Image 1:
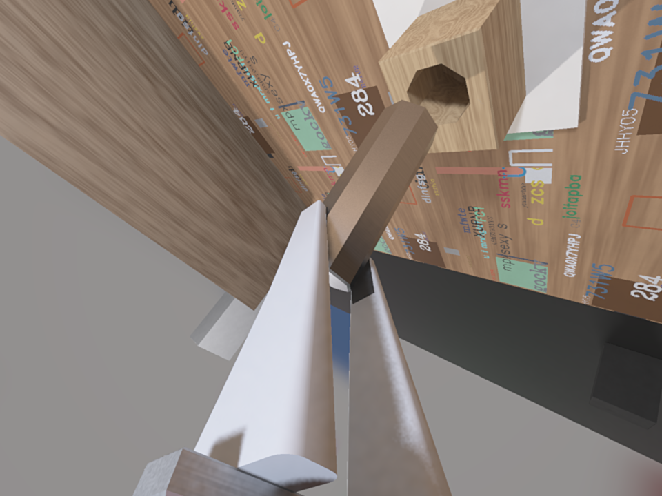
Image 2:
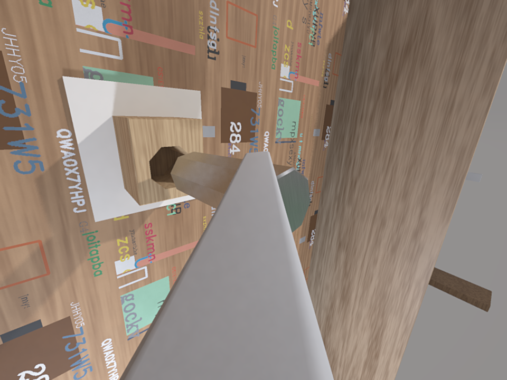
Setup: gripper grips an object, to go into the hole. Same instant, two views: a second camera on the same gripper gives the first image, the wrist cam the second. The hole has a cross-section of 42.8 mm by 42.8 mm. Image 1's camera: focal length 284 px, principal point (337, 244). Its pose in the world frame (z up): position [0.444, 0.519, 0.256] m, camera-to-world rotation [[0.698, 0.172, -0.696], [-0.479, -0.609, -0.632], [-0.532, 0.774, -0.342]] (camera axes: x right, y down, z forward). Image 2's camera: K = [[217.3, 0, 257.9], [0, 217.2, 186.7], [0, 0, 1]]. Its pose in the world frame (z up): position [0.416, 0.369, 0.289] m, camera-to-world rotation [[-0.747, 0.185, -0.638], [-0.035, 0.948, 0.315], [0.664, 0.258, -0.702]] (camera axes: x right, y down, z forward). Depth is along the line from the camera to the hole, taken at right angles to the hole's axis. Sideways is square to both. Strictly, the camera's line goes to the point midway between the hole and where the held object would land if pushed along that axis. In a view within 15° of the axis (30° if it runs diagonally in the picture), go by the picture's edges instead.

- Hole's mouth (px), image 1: (437, 97)
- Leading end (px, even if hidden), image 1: (409, 125)
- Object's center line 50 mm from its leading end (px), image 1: (376, 180)
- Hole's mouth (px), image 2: (172, 167)
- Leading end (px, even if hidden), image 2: (192, 173)
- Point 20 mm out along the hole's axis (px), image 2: (180, 171)
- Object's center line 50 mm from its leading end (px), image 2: (220, 182)
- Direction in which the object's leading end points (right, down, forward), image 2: [-0.66, -0.19, 0.72]
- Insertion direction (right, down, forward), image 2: [-0.66, -0.26, 0.70]
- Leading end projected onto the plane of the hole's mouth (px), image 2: (178, 167)
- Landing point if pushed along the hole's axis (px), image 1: (428, 98)

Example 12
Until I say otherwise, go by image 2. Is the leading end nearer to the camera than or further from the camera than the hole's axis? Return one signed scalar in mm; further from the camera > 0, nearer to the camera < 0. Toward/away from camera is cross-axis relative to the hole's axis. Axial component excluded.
5.7

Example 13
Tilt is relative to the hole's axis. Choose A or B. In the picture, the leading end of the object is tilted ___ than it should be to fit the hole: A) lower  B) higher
A

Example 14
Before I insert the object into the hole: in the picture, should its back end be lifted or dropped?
Dropped

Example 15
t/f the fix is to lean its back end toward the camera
false

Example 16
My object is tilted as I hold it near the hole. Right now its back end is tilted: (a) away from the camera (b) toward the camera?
b
